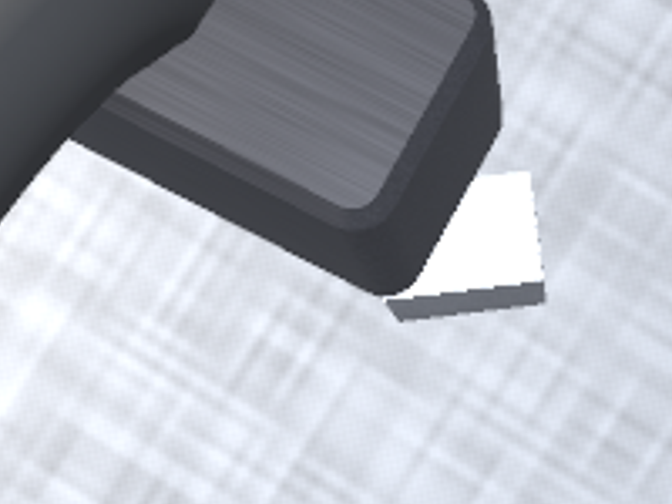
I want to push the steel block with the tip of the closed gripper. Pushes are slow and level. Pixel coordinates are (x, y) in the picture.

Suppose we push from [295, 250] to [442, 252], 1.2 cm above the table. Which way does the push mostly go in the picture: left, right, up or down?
right

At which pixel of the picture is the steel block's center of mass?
[461, 249]

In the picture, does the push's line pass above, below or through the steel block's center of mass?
Through it

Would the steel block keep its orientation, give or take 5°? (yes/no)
yes
